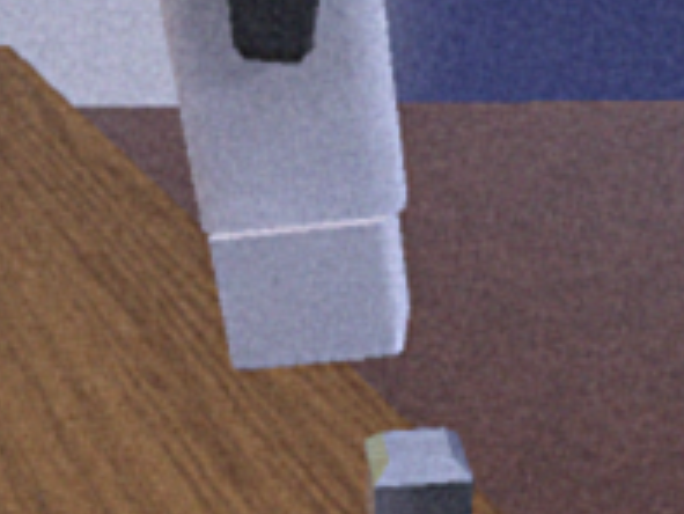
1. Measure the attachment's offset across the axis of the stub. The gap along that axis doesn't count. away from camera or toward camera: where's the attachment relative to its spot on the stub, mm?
away from camera, 4 mm
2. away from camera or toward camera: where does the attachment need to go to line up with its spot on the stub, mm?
toward camera, 4 mm
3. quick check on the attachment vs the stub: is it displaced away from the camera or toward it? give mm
away from the camera, 4 mm
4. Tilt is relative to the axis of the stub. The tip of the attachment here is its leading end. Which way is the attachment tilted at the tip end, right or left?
Right
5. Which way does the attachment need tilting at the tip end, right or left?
Left
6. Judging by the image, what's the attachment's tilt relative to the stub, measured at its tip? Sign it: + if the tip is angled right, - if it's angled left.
6°
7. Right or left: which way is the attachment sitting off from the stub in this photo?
left
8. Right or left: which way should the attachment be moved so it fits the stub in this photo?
right
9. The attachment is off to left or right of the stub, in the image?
Left
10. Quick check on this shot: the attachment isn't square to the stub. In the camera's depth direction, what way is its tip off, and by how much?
Toward the camera, 6°
